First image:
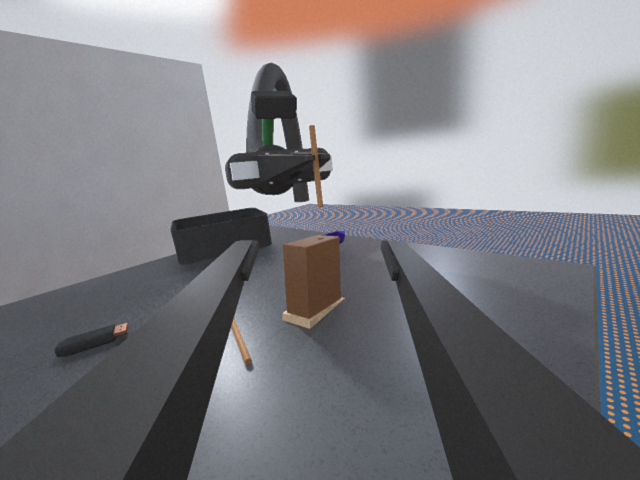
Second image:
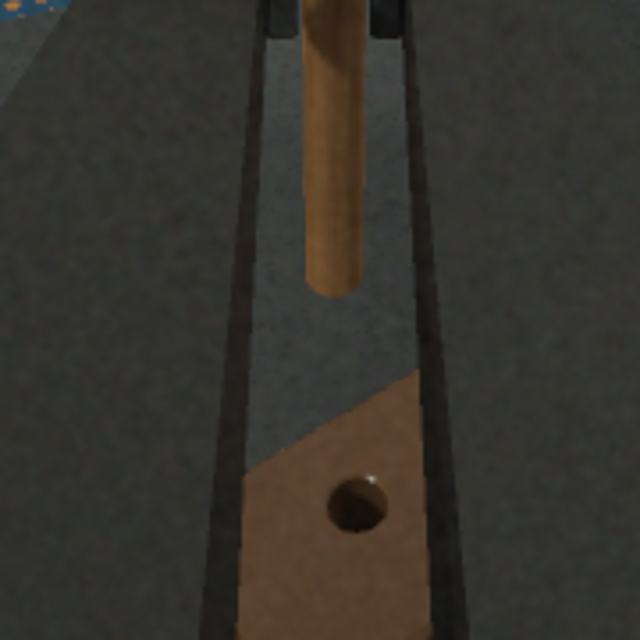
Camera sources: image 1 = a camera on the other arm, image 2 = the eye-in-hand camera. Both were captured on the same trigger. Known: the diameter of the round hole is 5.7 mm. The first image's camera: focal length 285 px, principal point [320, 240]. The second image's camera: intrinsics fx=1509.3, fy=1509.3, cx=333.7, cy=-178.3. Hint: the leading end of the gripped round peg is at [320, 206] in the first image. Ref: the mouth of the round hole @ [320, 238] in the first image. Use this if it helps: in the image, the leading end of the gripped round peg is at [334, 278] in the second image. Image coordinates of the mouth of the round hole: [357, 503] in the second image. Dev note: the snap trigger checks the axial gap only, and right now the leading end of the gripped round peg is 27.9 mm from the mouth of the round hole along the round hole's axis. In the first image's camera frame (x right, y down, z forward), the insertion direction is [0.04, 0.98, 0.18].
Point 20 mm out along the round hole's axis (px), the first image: [319, 216]
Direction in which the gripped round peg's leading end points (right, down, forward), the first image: [0.11, 0.97, 0.21]
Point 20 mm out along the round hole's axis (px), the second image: [341, 361]
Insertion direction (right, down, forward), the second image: [0.08, 0.86, 0.51]
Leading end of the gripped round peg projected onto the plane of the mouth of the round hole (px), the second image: [356, 482]
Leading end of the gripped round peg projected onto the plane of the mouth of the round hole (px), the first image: [321, 239]

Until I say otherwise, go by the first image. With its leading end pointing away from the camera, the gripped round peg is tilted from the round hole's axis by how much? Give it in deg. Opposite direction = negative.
2

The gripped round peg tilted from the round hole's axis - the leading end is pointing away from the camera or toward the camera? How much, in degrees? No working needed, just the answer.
2 deg away

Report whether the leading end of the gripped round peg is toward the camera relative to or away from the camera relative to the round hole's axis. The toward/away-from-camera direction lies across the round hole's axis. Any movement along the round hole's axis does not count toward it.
Toward

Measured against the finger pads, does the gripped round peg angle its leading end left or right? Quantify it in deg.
0 deg
